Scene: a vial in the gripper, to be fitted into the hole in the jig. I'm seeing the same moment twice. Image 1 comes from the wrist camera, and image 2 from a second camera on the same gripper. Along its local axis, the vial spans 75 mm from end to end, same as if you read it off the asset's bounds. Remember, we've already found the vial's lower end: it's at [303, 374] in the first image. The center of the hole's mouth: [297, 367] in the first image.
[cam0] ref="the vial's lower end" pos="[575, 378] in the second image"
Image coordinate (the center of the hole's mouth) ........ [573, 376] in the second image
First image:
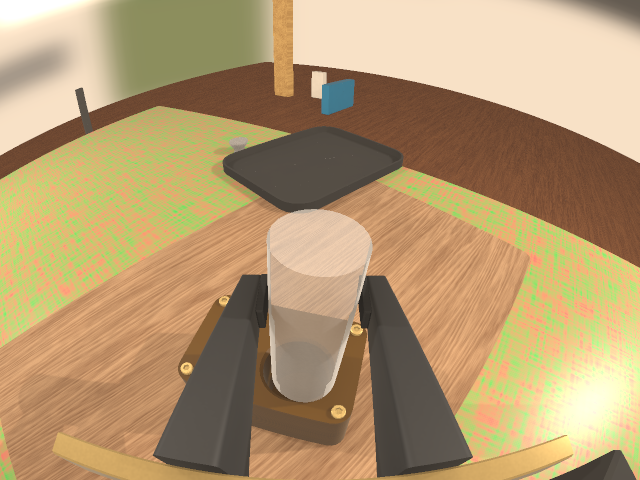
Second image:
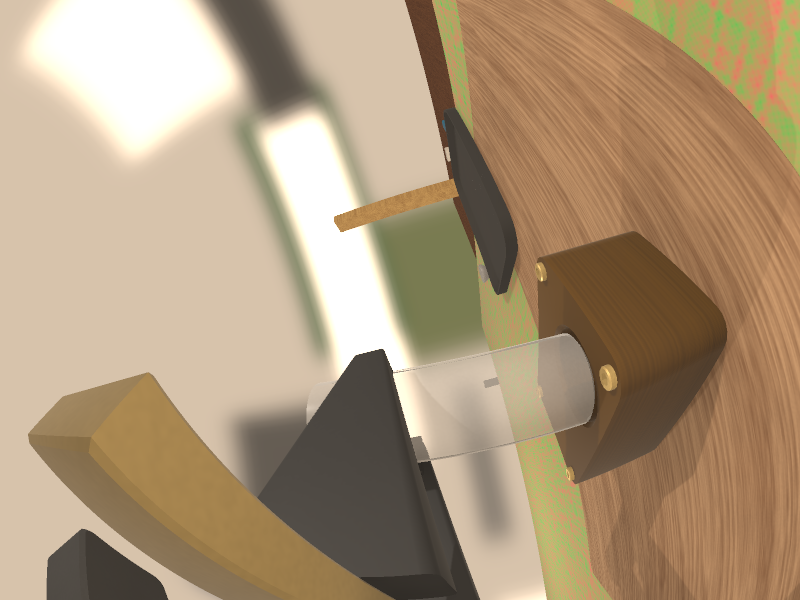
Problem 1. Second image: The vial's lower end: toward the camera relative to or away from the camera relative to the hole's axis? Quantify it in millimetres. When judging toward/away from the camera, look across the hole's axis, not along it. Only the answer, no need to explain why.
Toward, 4.8 mm

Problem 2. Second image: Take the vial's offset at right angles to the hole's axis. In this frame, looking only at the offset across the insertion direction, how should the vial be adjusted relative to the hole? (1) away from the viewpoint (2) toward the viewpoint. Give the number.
1

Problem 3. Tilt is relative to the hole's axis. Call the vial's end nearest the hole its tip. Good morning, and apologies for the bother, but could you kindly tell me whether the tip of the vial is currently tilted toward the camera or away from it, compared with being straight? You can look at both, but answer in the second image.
Away

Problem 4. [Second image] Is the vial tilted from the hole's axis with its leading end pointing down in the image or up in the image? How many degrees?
Down, 2.9 degrees

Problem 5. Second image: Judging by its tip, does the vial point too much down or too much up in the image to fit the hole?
down
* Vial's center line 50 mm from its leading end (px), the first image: [312, 300]
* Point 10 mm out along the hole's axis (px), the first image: [296, 356]
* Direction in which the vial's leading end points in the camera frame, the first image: [-0.09, 0.78, 0.62]
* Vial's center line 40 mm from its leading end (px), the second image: [442, 410]
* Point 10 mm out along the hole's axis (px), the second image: [544, 386]
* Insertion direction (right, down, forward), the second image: [0.95, -0.27, -0.14]
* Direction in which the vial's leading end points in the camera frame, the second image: [0.97, -0.21, -0.11]
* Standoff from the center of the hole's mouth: 1.1 mm
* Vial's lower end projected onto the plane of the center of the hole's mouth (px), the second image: [579, 376]
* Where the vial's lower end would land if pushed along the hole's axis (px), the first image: [303, 375]

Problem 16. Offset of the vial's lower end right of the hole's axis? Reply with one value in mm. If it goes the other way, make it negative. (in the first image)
+2.7
